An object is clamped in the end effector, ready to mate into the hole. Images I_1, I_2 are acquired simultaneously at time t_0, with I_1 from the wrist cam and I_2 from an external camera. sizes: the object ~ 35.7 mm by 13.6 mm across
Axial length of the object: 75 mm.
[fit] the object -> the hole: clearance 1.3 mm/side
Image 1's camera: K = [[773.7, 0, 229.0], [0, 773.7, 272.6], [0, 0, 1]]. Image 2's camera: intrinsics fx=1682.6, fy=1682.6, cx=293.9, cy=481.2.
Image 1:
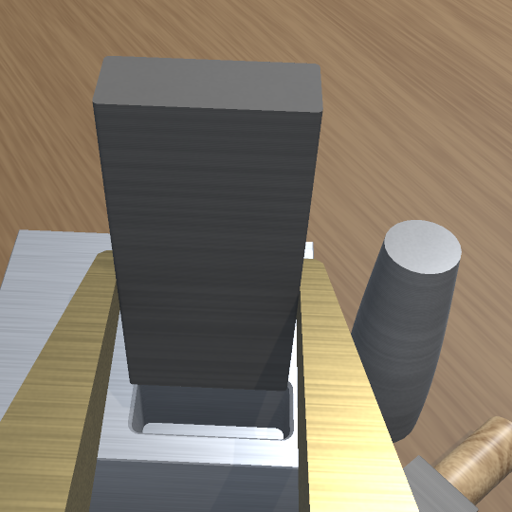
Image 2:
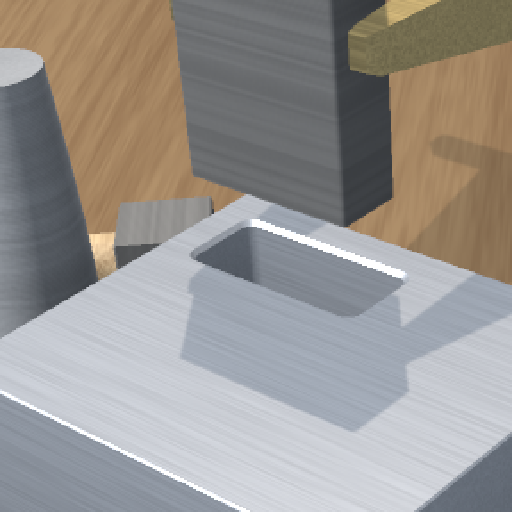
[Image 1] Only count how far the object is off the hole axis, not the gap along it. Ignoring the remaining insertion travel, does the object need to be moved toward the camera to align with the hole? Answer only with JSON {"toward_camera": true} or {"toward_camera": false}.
{"toward_camera": true}
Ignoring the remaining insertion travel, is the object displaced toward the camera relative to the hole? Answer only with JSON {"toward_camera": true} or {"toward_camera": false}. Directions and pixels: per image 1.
{"toward_camera": false}
